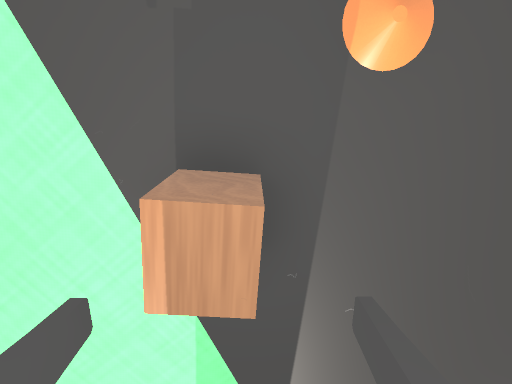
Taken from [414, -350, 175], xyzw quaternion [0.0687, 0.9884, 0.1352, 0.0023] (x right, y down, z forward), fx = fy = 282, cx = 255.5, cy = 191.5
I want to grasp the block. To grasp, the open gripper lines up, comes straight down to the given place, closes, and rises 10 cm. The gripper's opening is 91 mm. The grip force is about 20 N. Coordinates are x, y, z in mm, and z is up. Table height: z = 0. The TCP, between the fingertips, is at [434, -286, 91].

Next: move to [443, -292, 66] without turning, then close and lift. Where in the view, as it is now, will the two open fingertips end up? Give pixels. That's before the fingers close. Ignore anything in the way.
[96, 263] and [310, 263]

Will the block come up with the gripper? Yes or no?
No

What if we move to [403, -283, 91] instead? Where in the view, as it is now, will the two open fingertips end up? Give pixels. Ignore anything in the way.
[178, 308] and [440, 307]

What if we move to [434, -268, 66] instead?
[133, 308] and [336, 307]

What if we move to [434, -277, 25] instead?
[157, 247] and [314, 247]
